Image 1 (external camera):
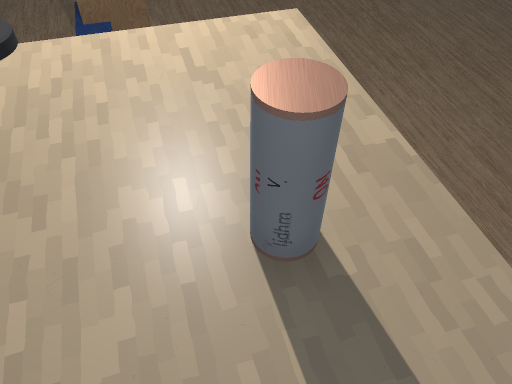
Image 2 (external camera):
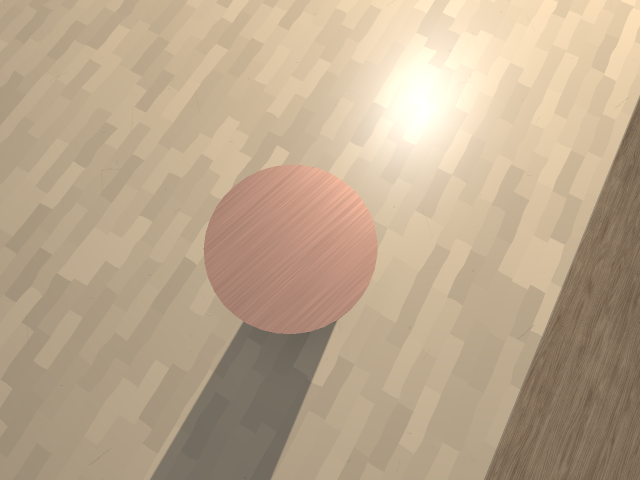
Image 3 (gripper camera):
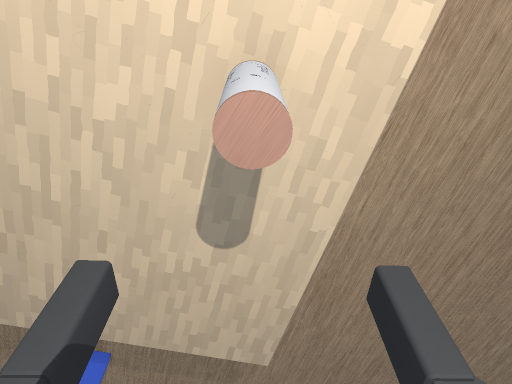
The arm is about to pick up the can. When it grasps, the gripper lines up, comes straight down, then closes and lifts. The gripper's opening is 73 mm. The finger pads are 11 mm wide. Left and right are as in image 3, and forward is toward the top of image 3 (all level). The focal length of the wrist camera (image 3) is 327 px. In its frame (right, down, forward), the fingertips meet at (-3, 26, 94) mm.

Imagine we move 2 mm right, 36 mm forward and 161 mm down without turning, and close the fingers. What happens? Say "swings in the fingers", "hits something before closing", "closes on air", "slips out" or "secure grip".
closes on air

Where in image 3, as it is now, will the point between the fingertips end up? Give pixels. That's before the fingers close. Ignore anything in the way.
(251, 62)

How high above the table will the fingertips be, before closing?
110 mm

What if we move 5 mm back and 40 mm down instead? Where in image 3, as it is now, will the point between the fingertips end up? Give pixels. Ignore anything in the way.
(246, 217)

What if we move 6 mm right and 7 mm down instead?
(265, 263)

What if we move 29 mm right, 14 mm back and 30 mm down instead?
(321, 249)

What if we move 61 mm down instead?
(246, 181)

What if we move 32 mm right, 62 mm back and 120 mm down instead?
(294, 220)

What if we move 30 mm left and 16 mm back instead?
(148, 319)

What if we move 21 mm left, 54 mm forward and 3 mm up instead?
(132, 93)
